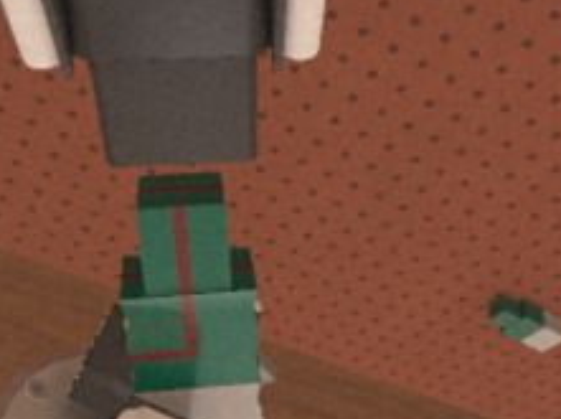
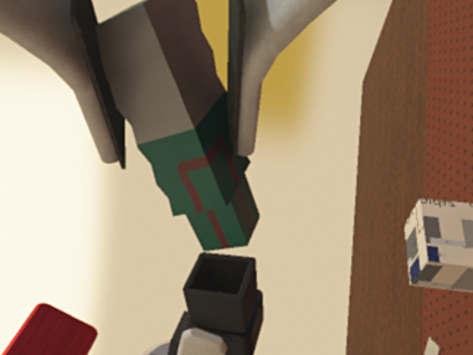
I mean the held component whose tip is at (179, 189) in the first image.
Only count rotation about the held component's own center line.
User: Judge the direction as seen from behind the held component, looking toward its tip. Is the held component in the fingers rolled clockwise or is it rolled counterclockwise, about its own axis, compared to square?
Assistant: Clockwise
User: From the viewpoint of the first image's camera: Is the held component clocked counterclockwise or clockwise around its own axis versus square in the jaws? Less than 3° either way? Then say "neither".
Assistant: Counterclockwise
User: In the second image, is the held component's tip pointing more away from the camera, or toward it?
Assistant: Away
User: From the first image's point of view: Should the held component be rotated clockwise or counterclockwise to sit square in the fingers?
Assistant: Clockwise
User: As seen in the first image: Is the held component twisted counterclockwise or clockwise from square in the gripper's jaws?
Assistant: Counterclockwise
